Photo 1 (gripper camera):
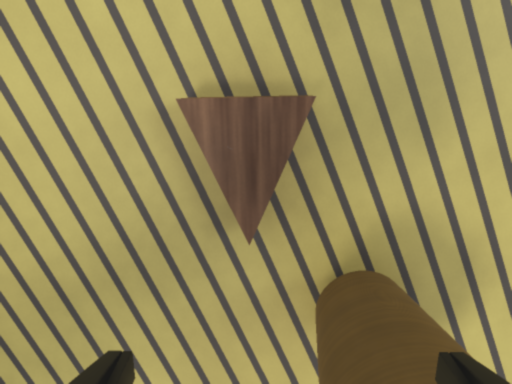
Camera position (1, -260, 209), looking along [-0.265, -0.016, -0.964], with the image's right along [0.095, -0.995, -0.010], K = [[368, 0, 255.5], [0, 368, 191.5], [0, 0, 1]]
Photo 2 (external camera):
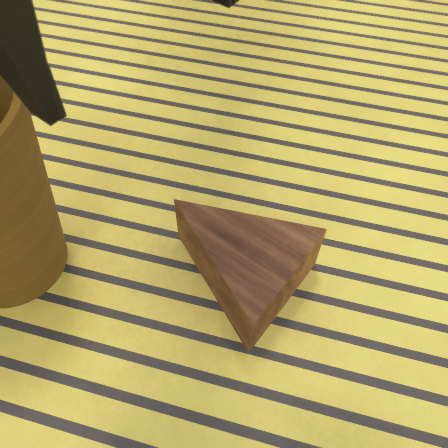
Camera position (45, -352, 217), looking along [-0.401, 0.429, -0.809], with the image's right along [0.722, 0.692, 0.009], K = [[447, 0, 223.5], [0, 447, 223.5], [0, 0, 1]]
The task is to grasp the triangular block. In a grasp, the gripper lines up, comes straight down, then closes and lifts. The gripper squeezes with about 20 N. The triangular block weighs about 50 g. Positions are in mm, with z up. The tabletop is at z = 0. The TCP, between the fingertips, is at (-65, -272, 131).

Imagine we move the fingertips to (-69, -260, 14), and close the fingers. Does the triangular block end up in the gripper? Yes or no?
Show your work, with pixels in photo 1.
Open fingertips: (180, 220) and (315, 220)
Their height above the table: 14 mm
Way in: clear.
The fingers overlap it by 21 mm from their tips.
Width at the pads: 8 mm
Once gripped, the pads press on it about 25° from head-on.
Weight: about 50 g
Center of mass: (248, 145), 42 mm horizontally from the middle of where it's gripped
The pads can hold that.
Answer: Yes
